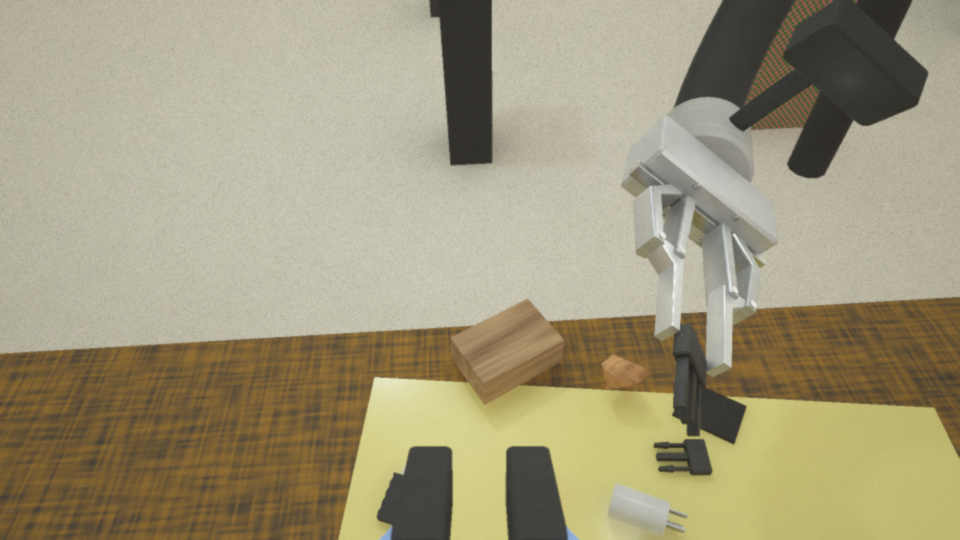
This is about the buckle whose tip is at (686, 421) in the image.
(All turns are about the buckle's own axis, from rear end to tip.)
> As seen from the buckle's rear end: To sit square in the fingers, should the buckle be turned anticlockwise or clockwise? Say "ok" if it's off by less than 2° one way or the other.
Clockwise
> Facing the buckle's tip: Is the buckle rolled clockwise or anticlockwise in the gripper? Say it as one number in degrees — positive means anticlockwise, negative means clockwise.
-29.1
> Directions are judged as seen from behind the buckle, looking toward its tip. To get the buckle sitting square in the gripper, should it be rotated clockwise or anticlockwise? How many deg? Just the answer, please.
29.1° clockwise
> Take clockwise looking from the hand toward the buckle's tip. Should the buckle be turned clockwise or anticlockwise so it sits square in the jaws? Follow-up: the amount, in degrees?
29.1° clockwise
